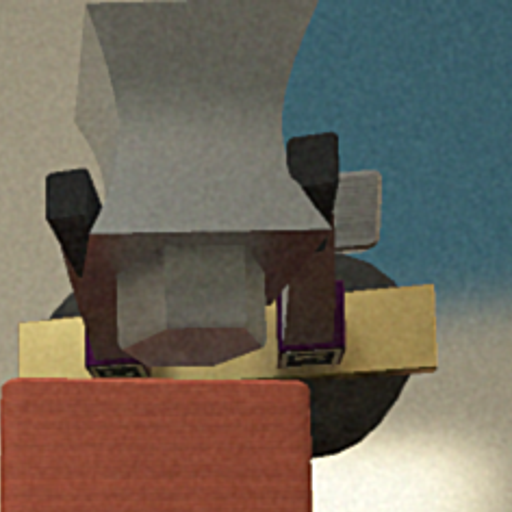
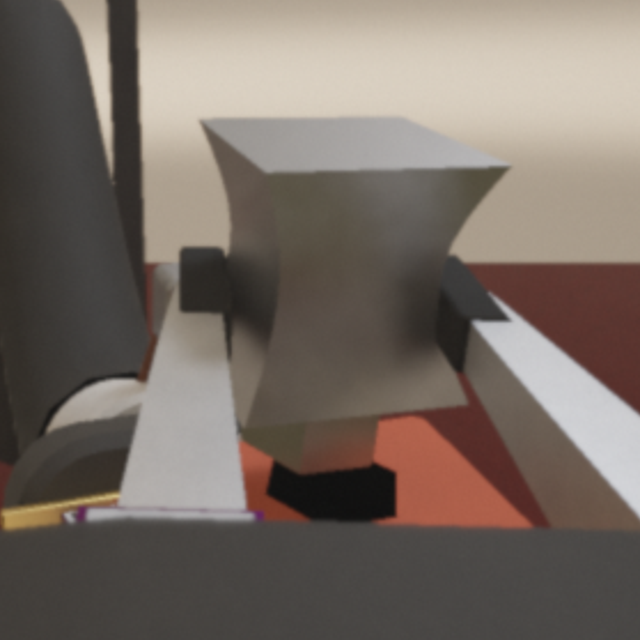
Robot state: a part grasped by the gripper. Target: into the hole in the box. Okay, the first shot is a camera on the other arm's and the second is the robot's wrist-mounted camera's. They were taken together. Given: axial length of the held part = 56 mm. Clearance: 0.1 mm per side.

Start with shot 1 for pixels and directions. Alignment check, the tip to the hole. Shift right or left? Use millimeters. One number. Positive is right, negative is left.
-5.3

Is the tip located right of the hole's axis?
Yes
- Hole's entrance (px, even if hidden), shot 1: x=164, y=405
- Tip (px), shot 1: x=192, y=348
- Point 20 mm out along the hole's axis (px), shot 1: x=162, y=303
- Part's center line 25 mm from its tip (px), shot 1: x=188, y=220
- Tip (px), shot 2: x=309, y=434
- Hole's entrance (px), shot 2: x=332, y=483
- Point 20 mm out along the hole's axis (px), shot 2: x=343, y=392
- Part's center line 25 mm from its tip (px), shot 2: x=323, y=313
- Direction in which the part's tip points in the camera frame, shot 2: [-0.05, 0.94, 0.34]
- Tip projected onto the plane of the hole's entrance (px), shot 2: x=304, y=481
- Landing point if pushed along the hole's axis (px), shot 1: x=193, y=403
